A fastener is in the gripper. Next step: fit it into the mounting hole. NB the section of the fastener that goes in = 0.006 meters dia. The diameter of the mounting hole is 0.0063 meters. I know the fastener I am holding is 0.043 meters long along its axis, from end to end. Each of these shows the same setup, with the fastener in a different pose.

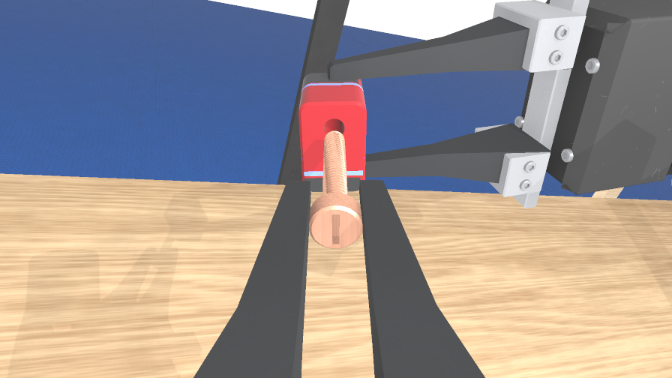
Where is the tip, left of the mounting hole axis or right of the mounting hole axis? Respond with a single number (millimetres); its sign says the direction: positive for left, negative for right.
0.0
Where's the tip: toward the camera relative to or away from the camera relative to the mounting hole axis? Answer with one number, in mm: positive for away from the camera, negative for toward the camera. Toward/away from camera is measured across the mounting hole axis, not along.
0.0
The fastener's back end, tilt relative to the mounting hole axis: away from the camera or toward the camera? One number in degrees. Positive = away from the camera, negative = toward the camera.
0
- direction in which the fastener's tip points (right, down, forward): [-0.01, -0.53, 0.85]

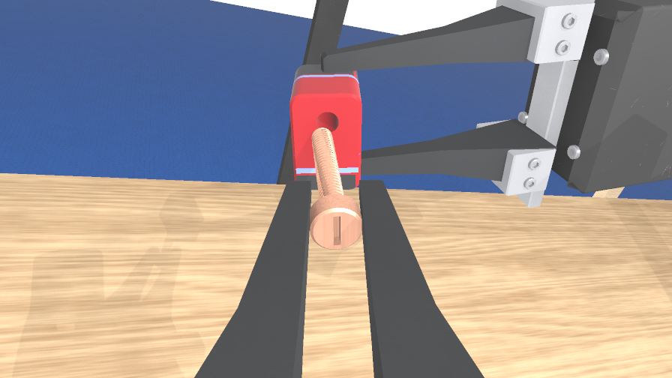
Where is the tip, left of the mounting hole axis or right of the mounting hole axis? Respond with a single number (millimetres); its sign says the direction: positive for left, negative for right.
1.5
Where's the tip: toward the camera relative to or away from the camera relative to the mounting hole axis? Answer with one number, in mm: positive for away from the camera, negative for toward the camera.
4.0
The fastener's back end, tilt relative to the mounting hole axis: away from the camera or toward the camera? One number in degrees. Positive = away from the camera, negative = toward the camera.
2
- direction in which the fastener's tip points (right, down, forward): [-0.10, -0.56, 0.82]

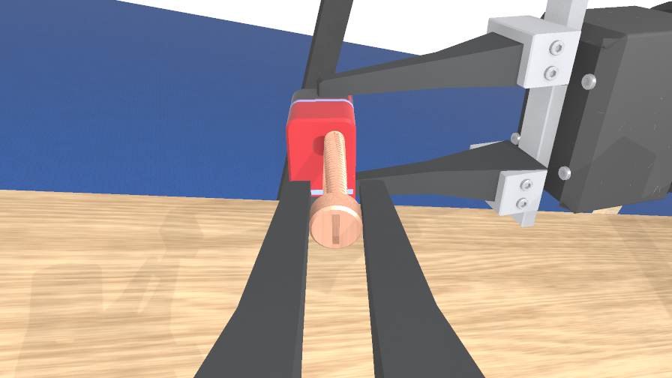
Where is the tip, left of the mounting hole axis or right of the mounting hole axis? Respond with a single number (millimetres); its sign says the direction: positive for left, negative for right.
-3.4
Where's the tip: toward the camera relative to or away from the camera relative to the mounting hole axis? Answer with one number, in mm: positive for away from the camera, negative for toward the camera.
-2.4
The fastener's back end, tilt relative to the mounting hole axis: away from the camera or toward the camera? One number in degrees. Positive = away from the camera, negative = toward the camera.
2
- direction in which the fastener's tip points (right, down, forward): [-0.01, -0.53, 0.85]

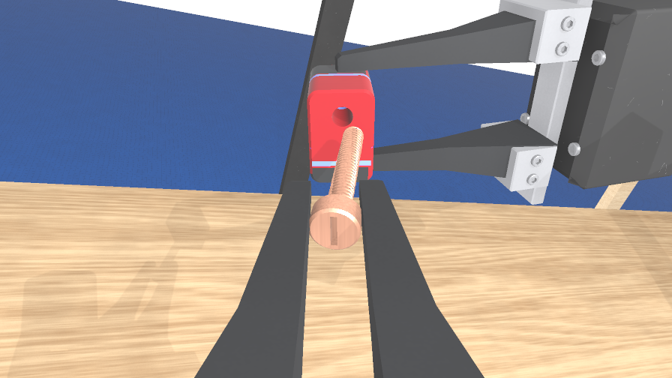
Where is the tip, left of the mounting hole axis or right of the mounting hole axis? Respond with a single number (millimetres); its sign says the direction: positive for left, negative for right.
-2.8
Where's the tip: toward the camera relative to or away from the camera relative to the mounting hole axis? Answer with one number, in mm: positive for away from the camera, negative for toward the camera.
2.0
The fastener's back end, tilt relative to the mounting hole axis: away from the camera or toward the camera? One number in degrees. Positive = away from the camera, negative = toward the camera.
4
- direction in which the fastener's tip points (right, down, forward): [0.13, -0.57, 0.81]

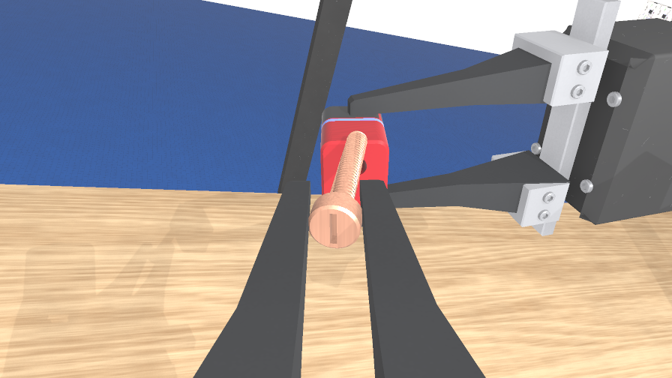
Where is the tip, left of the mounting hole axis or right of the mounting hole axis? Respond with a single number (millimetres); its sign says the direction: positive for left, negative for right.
-1.1
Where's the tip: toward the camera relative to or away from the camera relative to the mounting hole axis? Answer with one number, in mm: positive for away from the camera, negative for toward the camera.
-9.1
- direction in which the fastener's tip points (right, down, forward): [0.16, -0.53, 0.83]

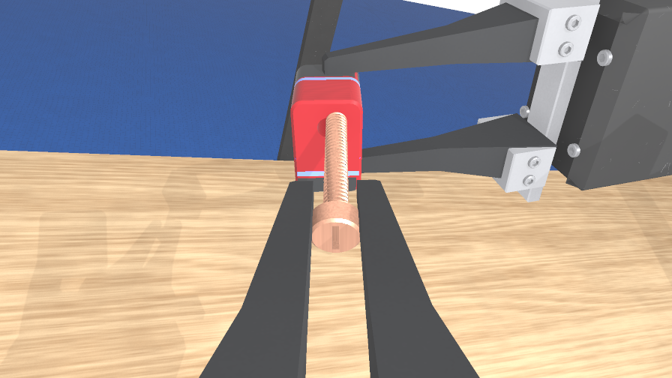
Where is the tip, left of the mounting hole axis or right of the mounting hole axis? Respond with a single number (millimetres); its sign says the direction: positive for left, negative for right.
-2.2
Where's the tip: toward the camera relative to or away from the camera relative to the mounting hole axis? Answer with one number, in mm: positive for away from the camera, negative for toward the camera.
-2.7
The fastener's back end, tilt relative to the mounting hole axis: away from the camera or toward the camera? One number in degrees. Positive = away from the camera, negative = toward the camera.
8
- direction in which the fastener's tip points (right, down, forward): [0.01, -0.70, 0.72]

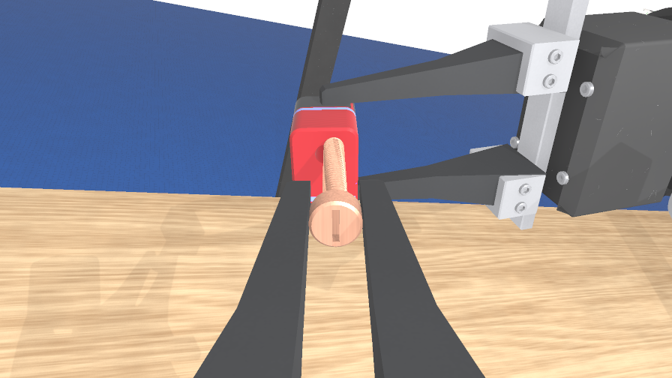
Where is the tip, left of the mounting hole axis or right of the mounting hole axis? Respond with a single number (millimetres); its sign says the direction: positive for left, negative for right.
-2.3
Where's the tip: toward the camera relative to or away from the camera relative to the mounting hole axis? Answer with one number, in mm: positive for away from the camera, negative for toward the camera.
-3.7
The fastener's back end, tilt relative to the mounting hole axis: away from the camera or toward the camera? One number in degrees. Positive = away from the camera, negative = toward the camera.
-3
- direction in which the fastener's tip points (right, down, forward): [-0.01, -0.47, 0.88]

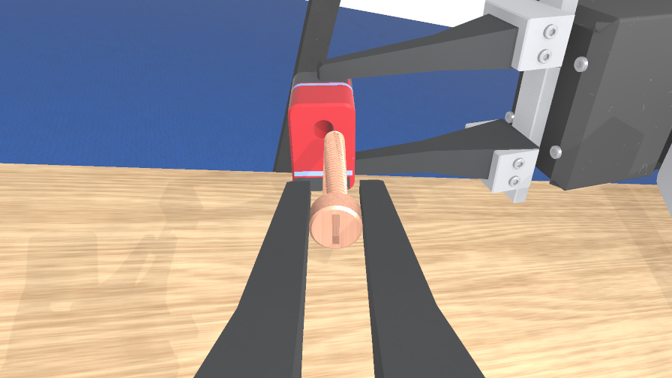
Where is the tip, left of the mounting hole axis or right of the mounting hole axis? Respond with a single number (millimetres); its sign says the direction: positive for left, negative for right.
-3.2
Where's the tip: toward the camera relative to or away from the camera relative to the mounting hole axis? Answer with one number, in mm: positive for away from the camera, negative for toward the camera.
-1.0
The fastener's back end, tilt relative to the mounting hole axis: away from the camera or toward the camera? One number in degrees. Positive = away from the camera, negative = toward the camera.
-2
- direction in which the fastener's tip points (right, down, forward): [-0.01, -0.53, 0.85]
